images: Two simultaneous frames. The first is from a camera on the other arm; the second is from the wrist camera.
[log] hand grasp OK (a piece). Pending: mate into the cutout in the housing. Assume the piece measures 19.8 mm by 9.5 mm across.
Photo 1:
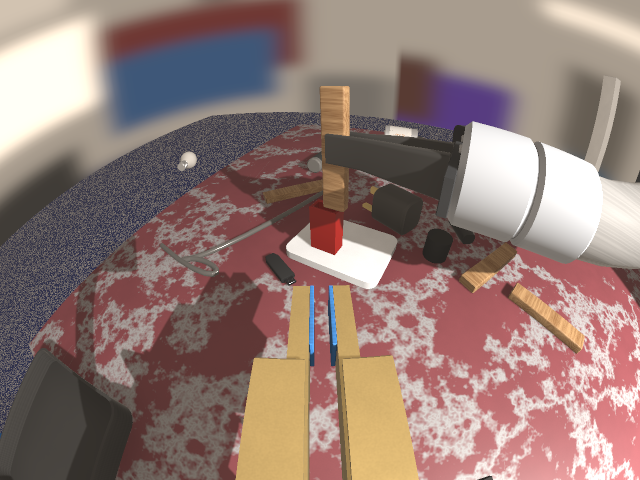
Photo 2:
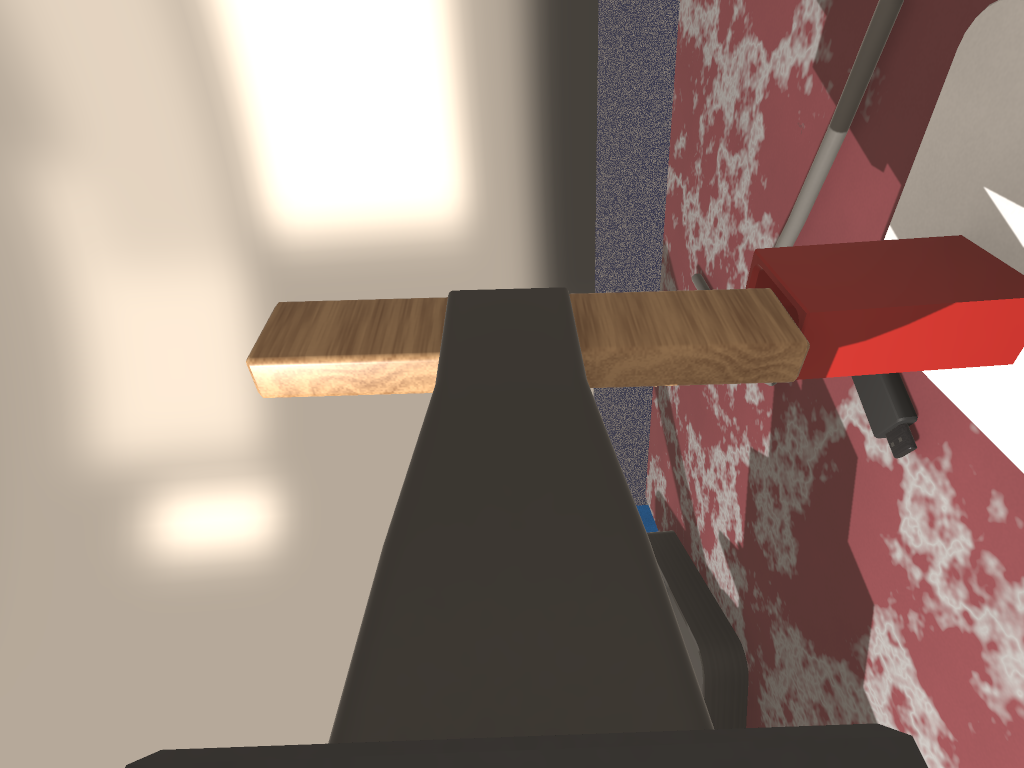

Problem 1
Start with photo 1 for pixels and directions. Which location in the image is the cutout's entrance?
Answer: (326, 206)

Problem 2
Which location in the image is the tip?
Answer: (335, 207)

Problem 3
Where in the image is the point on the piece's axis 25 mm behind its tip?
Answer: (335, 180)

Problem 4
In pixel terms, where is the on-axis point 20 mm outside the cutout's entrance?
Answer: (326, 184)

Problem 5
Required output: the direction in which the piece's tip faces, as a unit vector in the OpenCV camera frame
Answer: [0.03, 0.80, 0.59]

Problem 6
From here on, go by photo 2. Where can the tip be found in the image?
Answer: (784, 333)

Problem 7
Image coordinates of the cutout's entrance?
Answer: (769, 311)

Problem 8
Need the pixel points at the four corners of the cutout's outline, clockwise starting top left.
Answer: (755, 266), (798, 317), (784, 361), (745, 307)

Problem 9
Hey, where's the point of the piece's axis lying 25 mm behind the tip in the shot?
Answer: (654, 337)

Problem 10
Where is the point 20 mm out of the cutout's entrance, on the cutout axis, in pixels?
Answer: (671, 318)

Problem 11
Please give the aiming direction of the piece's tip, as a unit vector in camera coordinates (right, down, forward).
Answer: [1.00, -0.03, 0.01]

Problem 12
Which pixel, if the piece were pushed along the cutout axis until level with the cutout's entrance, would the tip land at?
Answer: (787, 333)

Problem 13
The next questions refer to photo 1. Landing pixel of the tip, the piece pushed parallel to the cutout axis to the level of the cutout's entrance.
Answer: (335, 208)

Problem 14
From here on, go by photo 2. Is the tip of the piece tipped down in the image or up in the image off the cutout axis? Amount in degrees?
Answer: 2° down

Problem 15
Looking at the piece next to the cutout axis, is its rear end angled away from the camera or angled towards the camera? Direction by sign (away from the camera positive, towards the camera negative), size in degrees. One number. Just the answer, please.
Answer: 1

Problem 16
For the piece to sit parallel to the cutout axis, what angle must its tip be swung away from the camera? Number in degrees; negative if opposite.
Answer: 1

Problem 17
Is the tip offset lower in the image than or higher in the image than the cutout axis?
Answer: Lower

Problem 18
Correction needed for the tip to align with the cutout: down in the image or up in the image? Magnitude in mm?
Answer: 4 mm up

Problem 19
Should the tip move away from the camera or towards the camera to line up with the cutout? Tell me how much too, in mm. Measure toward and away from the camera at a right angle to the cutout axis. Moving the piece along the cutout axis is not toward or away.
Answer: 7 mm away

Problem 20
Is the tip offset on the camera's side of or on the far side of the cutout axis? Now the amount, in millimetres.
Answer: 7 mm to the camera's side

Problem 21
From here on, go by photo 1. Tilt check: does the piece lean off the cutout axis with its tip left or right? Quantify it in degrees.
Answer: 1° right
